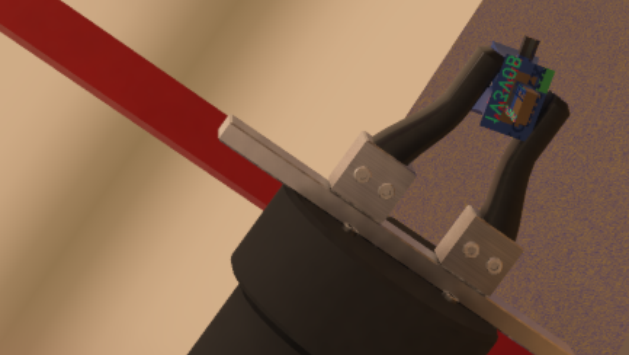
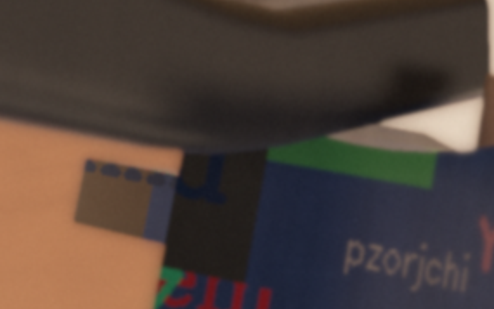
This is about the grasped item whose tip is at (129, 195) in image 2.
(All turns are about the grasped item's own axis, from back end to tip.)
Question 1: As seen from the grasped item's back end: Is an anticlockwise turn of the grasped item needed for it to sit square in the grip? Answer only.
yes
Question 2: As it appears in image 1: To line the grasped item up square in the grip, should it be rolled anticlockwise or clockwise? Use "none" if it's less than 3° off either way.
clockwise
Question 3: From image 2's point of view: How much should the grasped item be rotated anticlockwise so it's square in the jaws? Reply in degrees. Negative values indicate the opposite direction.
16
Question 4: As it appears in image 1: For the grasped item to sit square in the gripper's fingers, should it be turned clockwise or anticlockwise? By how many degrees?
16° clockwise
